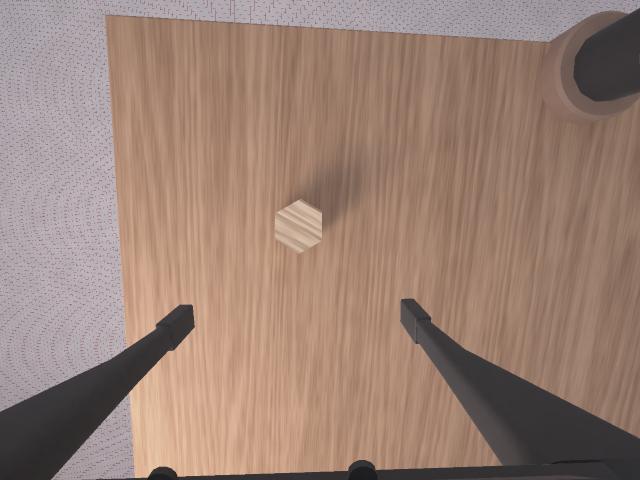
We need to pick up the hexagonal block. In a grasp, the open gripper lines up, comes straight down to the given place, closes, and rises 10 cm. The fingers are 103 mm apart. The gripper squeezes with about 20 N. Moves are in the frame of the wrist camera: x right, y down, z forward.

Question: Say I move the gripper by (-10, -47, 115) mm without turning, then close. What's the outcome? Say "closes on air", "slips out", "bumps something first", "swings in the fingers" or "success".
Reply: success
